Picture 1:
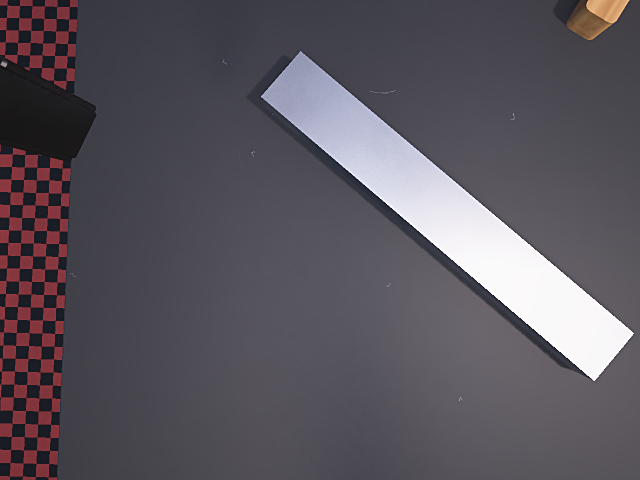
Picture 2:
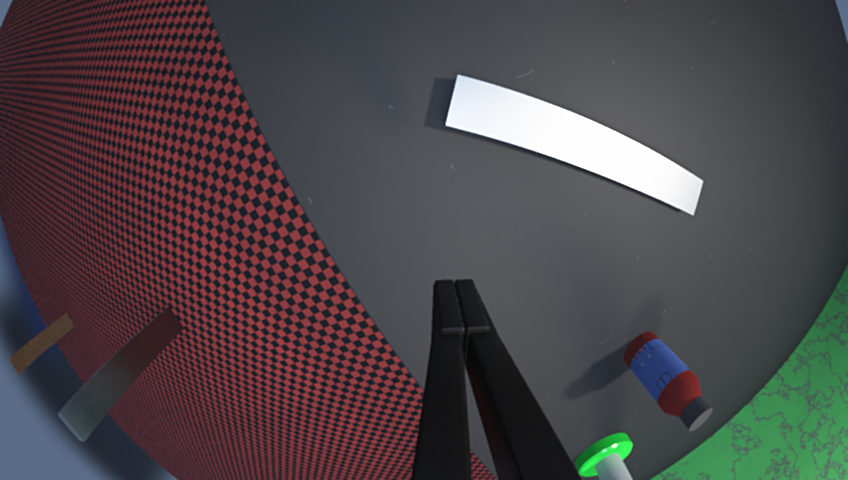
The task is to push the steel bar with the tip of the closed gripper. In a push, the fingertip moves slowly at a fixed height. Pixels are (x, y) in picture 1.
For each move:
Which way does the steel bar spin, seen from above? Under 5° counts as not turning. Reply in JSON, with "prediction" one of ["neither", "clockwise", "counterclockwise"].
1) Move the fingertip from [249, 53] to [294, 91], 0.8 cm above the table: {"prediction": "neither"}
